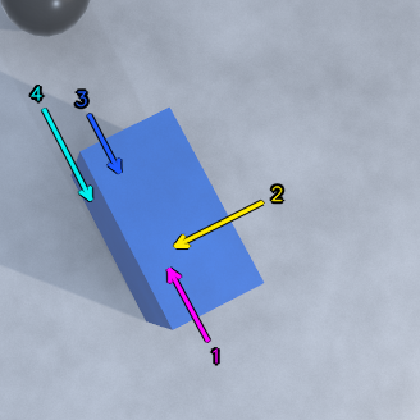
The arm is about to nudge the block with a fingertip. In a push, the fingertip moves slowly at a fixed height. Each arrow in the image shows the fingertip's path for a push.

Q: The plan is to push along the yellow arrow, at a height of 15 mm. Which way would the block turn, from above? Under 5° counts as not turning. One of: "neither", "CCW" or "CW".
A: CW
